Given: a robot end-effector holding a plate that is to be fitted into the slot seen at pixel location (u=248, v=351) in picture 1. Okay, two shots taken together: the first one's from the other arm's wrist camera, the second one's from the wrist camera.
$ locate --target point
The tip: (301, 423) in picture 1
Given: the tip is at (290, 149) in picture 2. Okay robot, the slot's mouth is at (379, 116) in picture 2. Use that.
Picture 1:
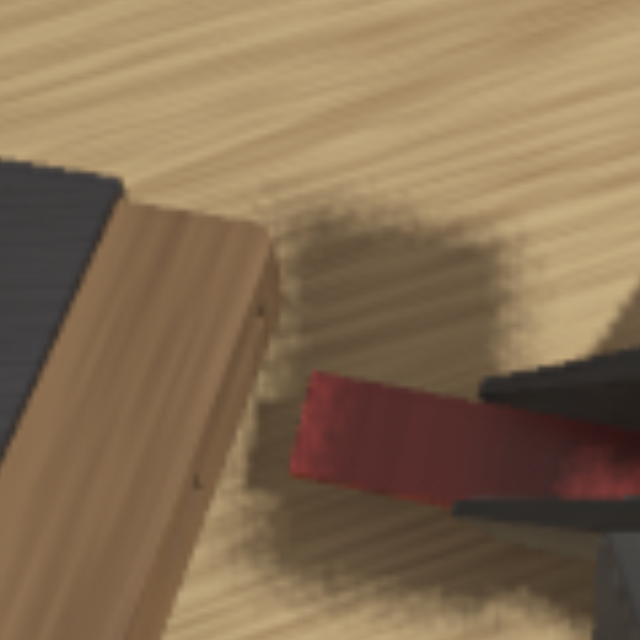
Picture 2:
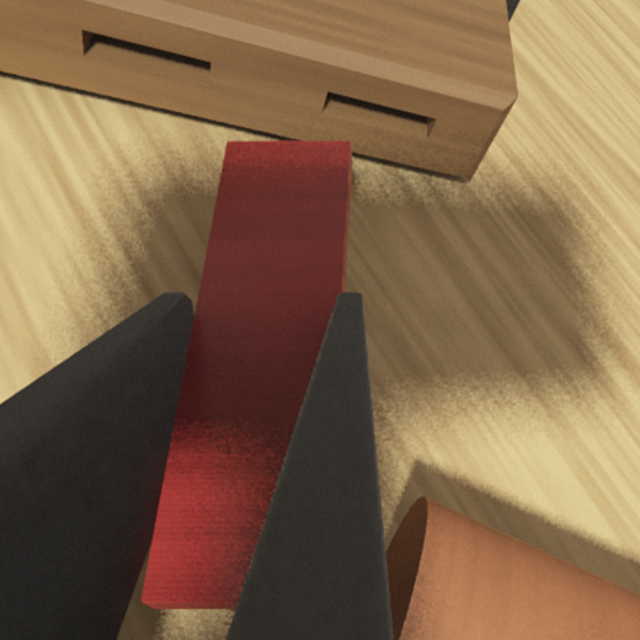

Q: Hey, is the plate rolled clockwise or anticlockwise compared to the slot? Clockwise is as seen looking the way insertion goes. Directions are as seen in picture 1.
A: anticlockwise
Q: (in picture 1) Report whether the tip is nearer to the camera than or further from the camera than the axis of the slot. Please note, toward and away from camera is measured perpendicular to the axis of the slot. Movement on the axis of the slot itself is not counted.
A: nearer
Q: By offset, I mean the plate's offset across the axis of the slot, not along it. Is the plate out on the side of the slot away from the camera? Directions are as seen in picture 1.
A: No
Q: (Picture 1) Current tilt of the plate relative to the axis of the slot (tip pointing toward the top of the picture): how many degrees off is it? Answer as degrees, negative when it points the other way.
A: +1
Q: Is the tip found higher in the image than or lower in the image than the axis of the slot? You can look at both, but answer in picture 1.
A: lower
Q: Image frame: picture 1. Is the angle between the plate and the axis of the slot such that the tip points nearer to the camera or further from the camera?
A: nearer
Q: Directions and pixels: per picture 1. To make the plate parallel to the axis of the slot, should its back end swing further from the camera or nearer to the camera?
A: nearer
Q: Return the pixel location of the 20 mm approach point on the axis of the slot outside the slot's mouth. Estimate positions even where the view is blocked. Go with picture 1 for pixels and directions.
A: (369, 373)
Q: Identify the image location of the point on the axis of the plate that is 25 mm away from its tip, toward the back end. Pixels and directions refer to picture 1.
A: (461, 454)
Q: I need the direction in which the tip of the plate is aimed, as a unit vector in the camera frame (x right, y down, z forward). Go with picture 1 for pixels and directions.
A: [-0.97, -0.19, 0.11]
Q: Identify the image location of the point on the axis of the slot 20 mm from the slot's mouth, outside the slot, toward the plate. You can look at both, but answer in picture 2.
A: (376, 218)
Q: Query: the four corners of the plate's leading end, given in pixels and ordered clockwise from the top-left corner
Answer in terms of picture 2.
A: (227, 139), (350, 139), (352, 159), (233, 159)
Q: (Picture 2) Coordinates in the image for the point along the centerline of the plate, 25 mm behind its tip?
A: (271, 309)
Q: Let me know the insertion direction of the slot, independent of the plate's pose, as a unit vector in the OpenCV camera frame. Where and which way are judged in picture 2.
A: [0.00, -0.83, 0.56]
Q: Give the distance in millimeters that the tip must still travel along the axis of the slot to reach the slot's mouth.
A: 12.7 mm
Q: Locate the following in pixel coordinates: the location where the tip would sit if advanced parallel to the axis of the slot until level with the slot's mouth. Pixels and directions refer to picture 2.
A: (299, 87)
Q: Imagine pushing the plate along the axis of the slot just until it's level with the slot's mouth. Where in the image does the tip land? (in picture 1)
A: (222, 409)
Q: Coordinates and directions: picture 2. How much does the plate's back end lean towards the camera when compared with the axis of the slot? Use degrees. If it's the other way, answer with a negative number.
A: -2
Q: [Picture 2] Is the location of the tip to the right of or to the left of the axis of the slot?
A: left
